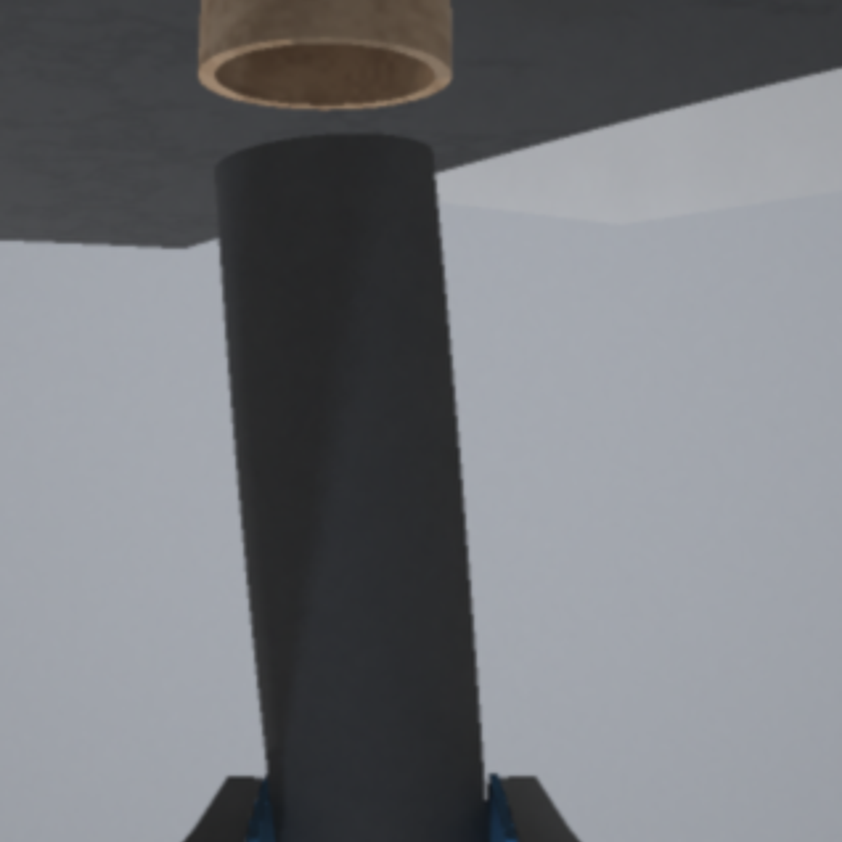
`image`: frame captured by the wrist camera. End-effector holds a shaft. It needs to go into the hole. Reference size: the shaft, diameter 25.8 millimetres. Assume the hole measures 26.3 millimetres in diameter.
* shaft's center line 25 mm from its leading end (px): (341, 375)
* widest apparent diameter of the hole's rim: 221 px
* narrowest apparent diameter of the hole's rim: 62 px

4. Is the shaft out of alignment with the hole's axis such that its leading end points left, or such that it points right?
left
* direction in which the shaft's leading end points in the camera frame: [-0.08, -1.00, 0.03]
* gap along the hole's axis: 10.5 mm
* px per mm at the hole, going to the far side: 2.4
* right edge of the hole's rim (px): (434, 79)
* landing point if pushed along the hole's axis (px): (324, 77)
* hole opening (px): (324, 77)
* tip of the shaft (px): (324, 163)

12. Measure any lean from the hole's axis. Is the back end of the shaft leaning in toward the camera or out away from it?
toward

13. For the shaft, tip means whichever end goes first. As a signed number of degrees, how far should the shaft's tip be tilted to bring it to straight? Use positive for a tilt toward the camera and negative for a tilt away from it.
+2°
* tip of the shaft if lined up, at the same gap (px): (324, 163)
